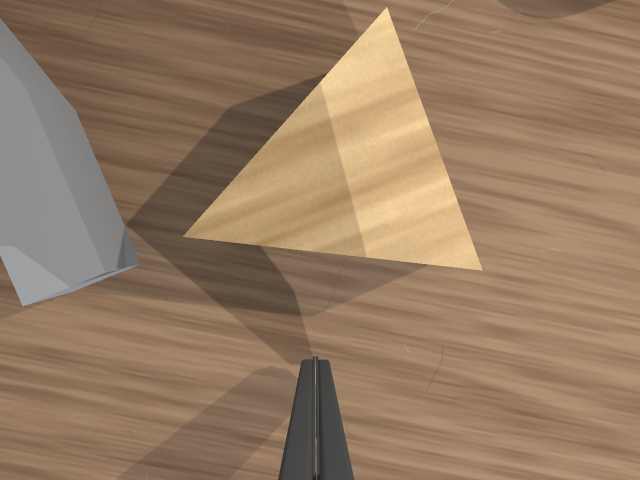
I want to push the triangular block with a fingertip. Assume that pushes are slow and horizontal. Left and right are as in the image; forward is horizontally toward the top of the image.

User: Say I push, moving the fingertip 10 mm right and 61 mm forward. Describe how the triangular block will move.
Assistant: It slides along with almost no turn.

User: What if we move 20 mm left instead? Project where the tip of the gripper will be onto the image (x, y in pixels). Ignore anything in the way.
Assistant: [250, 373]

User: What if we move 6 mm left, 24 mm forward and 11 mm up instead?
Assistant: [294, 303]
